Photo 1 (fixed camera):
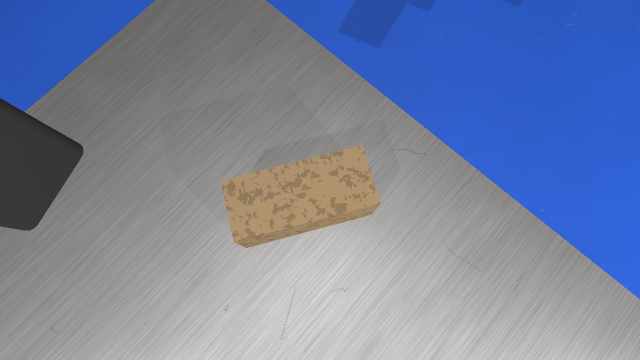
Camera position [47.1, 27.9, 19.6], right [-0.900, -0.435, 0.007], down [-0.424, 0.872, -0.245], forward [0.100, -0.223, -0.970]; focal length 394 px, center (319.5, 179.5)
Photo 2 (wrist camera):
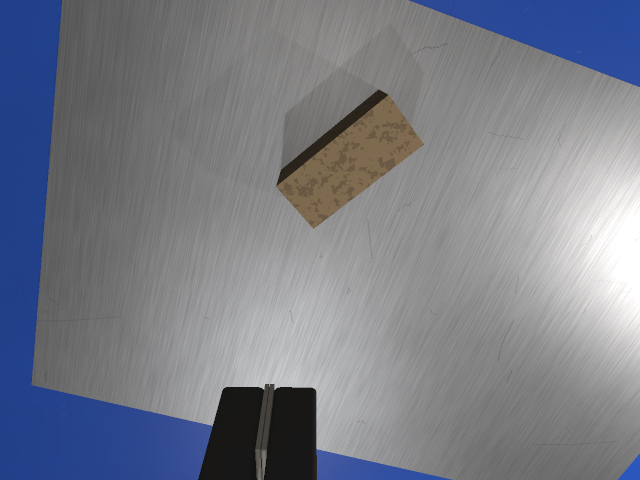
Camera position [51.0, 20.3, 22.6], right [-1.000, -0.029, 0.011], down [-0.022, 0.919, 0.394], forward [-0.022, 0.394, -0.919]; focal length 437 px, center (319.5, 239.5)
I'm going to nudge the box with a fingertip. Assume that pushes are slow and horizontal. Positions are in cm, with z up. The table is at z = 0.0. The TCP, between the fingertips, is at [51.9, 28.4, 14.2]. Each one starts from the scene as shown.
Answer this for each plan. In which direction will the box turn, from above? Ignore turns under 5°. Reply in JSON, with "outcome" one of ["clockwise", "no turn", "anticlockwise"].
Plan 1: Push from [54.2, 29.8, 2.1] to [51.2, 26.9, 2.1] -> {"outcome": "no turn"}
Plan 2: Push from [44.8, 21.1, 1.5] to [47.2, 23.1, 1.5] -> {"outcome": "no turn"}
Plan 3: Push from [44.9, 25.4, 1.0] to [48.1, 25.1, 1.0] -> {"outcome": "anticlockwise"}
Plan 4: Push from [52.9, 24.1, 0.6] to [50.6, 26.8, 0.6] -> {"outcome": "anticlockwise"}
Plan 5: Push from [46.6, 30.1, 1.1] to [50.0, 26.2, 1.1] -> {"outcome": "clockwise"}
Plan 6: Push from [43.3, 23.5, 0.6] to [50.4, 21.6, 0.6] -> {"outcome": "anticlockwise"}
